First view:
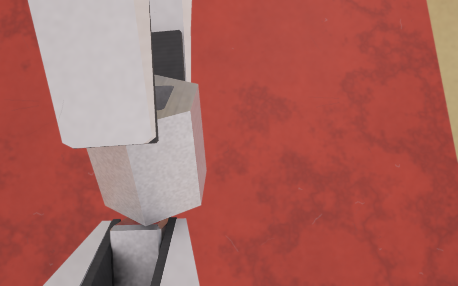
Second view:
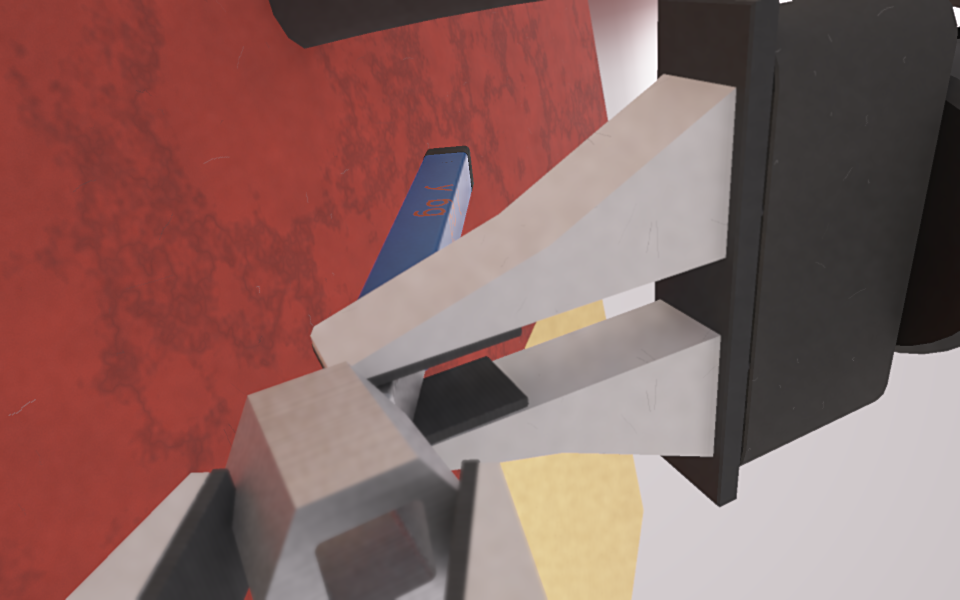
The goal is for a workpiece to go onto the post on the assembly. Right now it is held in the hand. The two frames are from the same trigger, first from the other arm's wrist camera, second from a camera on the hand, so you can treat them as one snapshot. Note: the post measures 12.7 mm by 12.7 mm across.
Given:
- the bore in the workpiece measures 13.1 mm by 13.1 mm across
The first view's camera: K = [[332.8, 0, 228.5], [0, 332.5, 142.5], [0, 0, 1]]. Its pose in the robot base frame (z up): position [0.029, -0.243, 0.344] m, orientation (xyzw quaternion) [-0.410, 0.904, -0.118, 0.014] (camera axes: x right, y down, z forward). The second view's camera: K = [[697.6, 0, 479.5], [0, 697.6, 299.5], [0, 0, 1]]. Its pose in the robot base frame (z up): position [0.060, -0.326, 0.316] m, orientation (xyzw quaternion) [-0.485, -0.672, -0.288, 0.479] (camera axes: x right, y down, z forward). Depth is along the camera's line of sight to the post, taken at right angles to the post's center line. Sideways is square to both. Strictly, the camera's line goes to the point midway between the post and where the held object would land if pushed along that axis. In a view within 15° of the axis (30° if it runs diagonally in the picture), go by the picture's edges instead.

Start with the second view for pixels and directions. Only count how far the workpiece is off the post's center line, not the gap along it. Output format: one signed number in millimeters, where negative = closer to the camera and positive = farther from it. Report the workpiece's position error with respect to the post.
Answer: -1
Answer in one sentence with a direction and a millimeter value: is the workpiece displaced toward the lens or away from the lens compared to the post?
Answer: It is displaced 1 mm toward the lens.
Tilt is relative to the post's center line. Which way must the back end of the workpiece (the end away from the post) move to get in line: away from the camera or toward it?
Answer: Away from the camera
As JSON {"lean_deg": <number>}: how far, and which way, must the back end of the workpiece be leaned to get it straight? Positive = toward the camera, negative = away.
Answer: {"lean_deg": -18}
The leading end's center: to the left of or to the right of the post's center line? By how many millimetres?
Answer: left, 5 mm
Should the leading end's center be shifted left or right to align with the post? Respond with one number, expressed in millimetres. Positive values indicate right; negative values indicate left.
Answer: 5
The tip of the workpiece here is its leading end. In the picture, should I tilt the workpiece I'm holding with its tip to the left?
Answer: No
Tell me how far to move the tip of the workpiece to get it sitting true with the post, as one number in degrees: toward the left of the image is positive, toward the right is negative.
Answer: -27°
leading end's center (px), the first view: (158, 187)
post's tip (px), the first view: (142, 219)
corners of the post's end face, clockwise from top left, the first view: (113, 225), (129, 215), (168, 214), (157, 224)
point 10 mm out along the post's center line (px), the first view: (140, 180)
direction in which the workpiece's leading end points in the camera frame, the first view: [0.04, 0.84, 0.54]
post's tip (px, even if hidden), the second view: (358, 431)
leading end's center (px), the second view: (316, 446)
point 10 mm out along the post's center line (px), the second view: (343, 475)
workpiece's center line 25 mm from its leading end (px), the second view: (374, 554)
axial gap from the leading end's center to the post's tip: 7 mm
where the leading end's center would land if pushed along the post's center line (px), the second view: (329, 415)
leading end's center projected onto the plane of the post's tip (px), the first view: (160, 215)
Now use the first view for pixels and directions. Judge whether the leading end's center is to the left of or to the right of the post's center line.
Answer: right
